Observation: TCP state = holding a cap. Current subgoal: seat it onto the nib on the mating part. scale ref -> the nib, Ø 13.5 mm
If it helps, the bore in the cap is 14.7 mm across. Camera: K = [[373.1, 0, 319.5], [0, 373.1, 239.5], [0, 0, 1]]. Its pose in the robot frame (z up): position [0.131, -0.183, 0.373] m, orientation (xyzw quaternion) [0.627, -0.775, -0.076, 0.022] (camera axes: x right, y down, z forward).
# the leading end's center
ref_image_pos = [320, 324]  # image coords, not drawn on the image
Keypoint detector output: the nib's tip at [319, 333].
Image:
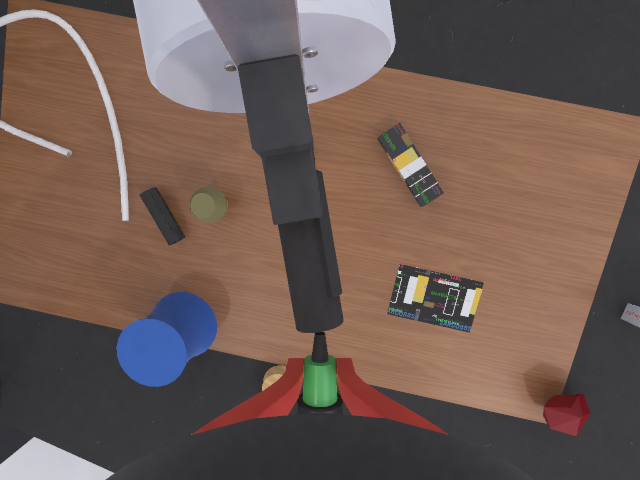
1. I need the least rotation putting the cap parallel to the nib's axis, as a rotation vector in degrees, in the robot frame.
[-1, 0, -10]
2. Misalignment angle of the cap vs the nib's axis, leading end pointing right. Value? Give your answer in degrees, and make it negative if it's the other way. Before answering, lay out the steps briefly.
Leading end at [320, 324]
30 mm back along its center line: [306, 246]
If it were straight, that would be at [320, 245]
The difference has a component of 13.6 px left
At about 2.71 px/mm, that's 13.6 / 2.71 = 5.0 mm
Its tail end leans asin(5.0 / 30) = 10° that way, so its leading end points right
=> 10
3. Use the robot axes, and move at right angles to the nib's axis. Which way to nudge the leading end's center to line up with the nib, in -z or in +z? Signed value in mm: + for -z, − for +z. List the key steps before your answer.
Move right ≈ 0.0 mm, along [-0.21, -0.97, -0.06]
Move away from the camera ≈ 3.5 mm, along [-0.06, 0.07, -1.00]
z: 0.0 × -0.06 + 3.5 × -1.0 = -3.5 mm
=> 3.5
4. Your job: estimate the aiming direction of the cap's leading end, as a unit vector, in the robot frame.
[-1.00, 0.04, 0.06]
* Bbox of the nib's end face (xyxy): [314, 331, 325, 335]
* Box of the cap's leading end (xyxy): [296, 317, 343, 333]
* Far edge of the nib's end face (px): [320, 331]
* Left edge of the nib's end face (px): [314, 333]
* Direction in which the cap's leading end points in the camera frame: [0.17, 0.98, 0.07]
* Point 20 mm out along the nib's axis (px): [319, 282]
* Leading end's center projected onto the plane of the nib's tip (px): [320, 336]
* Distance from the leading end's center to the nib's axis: 3.5 mm
